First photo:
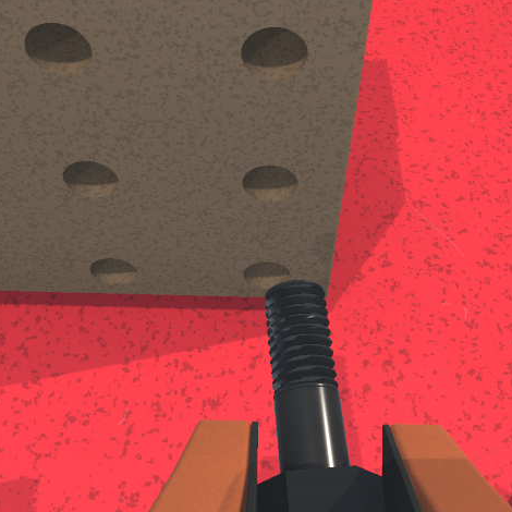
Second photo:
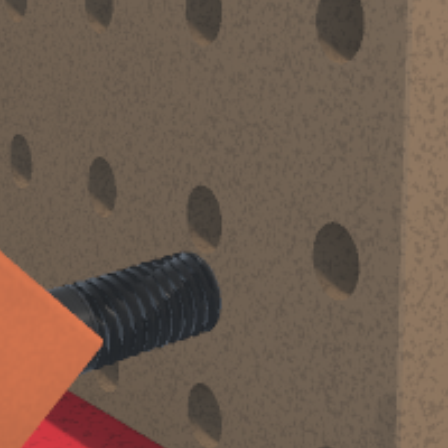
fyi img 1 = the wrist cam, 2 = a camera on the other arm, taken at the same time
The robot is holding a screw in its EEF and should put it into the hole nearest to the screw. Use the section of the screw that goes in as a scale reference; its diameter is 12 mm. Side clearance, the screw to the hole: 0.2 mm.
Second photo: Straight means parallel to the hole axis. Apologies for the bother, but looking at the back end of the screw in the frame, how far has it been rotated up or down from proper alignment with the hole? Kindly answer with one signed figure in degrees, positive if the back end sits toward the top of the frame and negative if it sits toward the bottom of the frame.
-7°
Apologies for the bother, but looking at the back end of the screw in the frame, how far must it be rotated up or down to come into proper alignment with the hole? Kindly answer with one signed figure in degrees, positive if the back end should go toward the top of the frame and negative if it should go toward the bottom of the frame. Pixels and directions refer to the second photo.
+7°
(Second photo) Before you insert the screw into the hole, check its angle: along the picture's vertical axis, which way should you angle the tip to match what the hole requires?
Down
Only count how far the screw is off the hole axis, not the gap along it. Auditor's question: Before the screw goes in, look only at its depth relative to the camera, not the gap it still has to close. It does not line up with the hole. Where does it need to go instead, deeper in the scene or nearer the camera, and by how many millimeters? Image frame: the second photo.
Deeper in the scene, 4.7 mm
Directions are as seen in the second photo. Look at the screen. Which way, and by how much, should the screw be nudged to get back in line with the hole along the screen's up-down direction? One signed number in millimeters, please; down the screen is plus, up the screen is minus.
-1.3 mm
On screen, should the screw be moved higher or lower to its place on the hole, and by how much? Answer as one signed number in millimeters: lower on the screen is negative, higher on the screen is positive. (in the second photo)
+1.3 mm
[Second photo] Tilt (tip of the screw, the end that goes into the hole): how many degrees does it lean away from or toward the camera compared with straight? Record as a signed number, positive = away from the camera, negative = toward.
4°
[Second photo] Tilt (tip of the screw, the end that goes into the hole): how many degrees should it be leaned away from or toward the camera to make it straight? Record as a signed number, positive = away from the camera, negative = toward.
-4°
